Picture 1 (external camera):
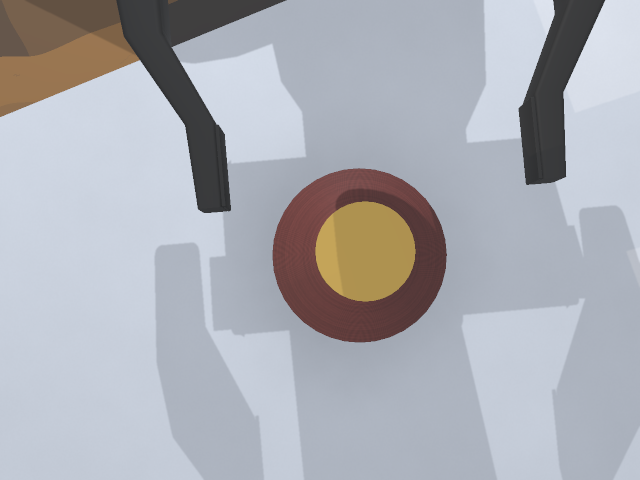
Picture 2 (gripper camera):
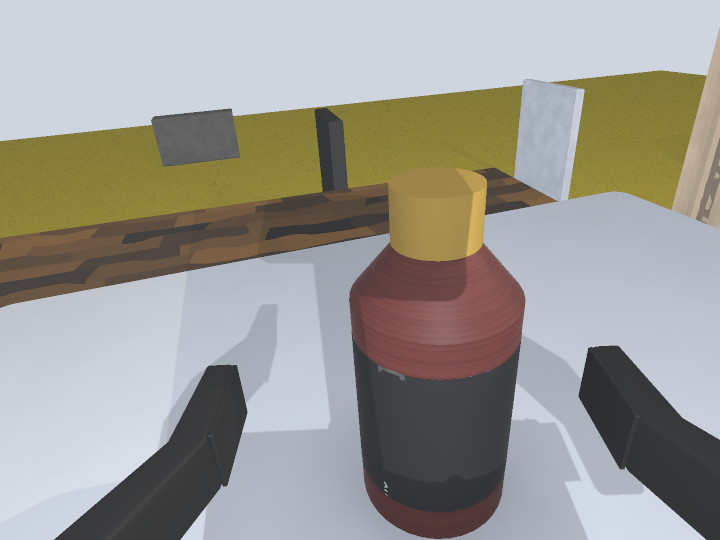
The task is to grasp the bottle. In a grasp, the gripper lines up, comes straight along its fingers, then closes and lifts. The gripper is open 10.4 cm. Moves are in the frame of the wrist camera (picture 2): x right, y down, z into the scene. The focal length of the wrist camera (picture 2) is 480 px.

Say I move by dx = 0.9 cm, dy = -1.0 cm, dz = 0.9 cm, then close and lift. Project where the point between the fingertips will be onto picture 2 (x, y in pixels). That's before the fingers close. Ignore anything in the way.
(434, 344)

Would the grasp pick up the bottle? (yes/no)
yes

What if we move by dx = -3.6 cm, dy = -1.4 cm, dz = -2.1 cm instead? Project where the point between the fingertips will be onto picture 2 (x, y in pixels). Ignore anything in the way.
(283, 344)

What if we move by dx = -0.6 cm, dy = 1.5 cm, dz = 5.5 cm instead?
(383, 386)

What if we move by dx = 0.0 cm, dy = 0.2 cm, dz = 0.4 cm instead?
(409, 384)

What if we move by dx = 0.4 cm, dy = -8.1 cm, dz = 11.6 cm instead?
(396, 184)
